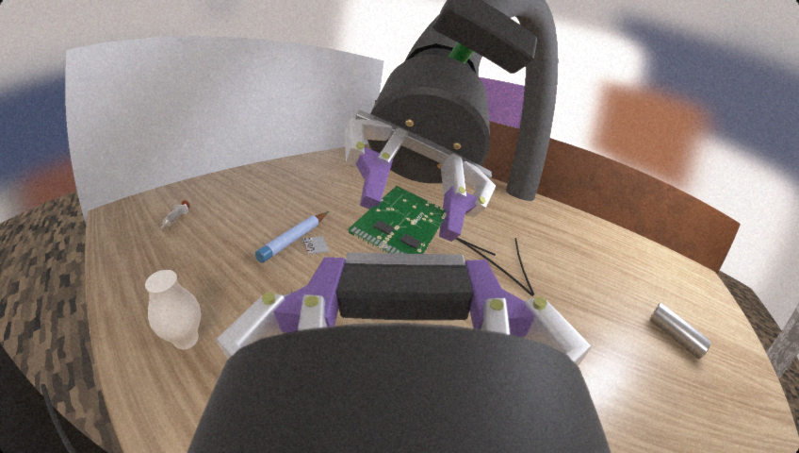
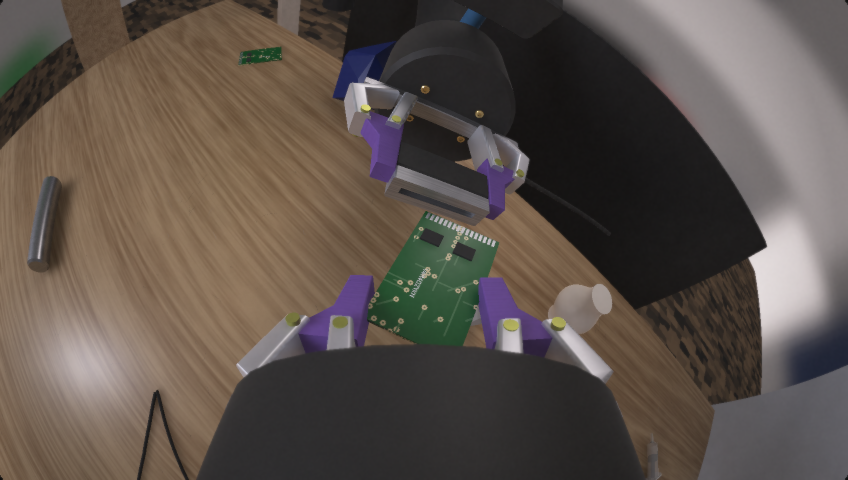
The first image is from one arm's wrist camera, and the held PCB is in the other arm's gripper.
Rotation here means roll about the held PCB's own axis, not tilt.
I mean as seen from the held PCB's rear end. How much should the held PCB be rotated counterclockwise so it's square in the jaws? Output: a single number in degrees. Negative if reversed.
9

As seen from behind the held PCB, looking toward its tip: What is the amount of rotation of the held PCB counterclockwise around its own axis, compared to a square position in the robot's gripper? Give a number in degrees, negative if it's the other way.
-9

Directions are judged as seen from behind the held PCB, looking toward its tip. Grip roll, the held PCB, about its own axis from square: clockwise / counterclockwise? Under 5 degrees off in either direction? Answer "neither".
clockwise
